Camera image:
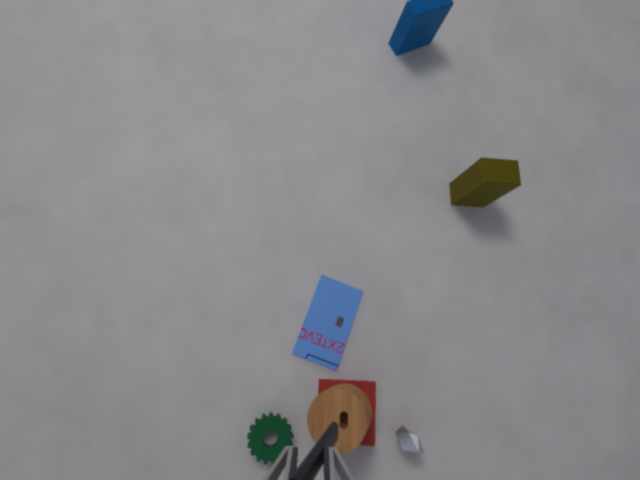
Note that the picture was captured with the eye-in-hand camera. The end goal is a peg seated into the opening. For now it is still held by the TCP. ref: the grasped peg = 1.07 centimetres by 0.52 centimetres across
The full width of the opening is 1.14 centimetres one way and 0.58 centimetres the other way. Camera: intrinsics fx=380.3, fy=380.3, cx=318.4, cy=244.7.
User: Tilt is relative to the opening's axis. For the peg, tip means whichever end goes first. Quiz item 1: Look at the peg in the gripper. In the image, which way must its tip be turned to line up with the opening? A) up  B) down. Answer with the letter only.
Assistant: B
